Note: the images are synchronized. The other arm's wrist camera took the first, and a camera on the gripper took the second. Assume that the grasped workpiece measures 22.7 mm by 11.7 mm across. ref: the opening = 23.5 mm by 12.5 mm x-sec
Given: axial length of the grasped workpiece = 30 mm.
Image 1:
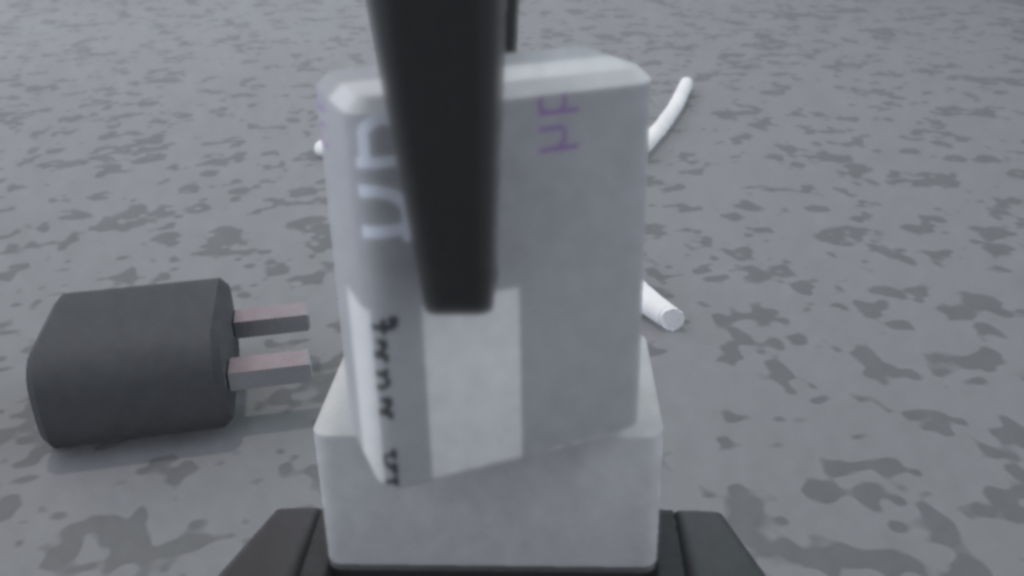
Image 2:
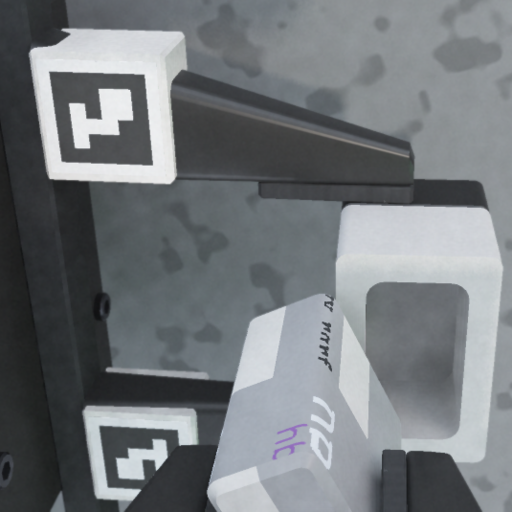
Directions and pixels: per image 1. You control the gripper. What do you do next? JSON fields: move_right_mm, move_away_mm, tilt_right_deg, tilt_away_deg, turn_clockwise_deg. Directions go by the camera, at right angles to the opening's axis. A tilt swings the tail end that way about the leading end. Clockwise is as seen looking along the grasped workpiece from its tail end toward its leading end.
{"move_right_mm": 0.0, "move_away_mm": 11.0, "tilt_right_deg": 0, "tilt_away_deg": 0, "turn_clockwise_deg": 25}

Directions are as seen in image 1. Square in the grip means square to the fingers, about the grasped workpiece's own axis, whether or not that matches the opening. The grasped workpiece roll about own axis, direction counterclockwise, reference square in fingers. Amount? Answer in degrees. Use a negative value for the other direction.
25
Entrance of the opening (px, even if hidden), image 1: [492, 379]
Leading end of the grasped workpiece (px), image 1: [494, 429]
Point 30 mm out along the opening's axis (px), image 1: [482, 65]
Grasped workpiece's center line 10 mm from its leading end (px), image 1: [491, 323]
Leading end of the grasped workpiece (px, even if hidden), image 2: [326, 373]
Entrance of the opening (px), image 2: [414, 364]
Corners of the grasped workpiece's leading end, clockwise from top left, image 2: [254, 322], [326, 294], [395, 422], [327, 446]
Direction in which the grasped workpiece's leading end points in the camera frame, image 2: [0.03, -0.44, 0.90]
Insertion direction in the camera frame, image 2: [0.03, -0.44, 0.90]
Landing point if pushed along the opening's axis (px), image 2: [327, 367]
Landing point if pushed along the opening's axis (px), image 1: [495, 443]

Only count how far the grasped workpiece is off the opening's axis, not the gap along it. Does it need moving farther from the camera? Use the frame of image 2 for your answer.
No.

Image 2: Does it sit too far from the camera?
Yes.

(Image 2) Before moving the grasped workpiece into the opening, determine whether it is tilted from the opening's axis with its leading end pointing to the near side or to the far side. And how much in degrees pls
0°
